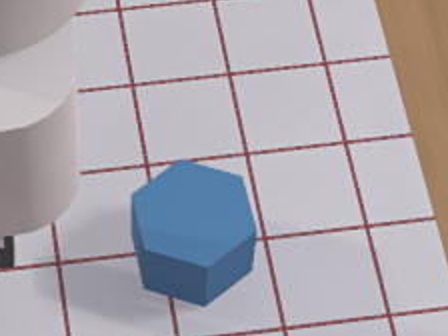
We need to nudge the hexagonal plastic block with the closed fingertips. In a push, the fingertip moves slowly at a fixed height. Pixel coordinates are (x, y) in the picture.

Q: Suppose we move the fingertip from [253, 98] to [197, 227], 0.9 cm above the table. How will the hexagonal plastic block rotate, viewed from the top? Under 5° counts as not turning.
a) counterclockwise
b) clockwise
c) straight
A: c
